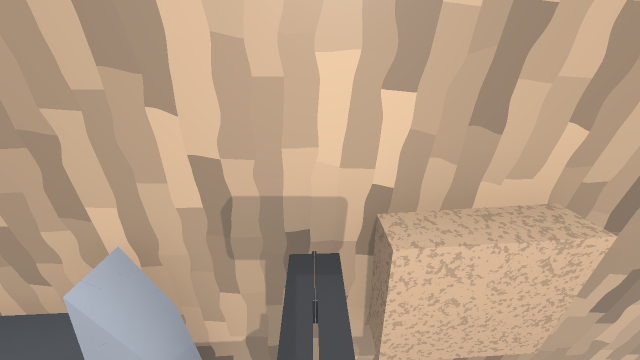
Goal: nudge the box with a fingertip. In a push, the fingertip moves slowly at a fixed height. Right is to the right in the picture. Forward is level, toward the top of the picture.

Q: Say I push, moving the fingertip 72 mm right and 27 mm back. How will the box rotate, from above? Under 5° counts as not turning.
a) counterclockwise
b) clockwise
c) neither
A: c
